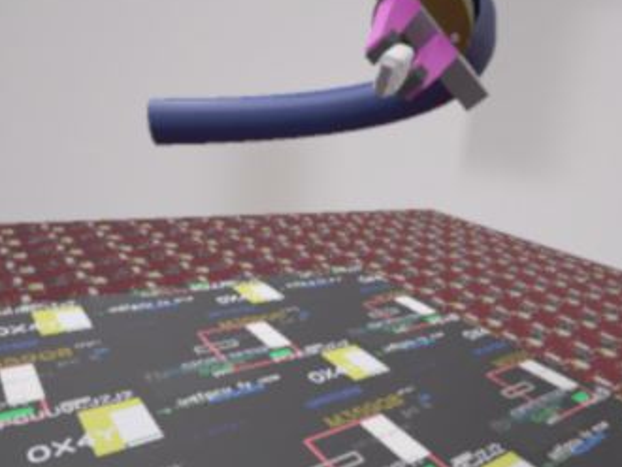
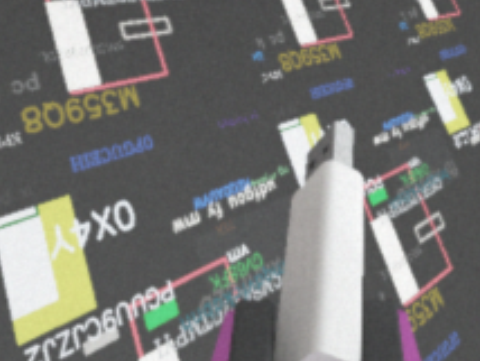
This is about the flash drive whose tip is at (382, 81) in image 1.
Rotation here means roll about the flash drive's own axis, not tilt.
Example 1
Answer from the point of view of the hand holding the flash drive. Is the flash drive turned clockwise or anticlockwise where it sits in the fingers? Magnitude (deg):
Clockwise, 31°
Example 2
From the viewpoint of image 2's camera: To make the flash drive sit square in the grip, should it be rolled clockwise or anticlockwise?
Anticlockwise
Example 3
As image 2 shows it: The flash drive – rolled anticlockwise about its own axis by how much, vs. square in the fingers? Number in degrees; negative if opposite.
-31
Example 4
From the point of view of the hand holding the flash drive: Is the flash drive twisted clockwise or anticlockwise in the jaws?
Clockwise
